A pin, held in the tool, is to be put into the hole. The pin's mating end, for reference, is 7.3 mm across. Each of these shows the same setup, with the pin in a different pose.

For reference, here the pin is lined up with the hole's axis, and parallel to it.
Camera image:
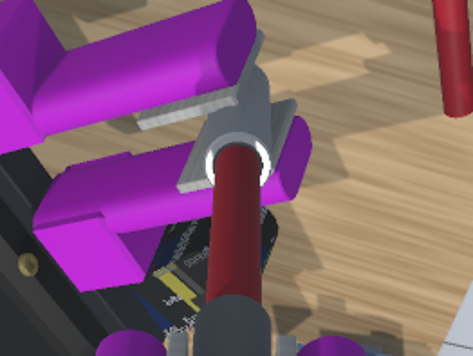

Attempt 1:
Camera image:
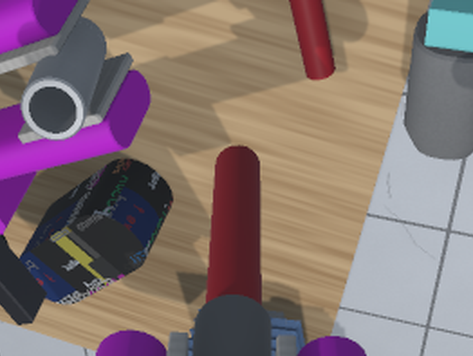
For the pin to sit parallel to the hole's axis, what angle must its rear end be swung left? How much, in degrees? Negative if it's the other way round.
0

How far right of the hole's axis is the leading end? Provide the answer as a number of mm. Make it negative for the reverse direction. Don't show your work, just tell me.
32

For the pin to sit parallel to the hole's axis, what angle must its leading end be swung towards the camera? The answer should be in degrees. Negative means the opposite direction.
0
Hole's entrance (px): [52, 110]
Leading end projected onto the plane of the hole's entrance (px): [238, 129]
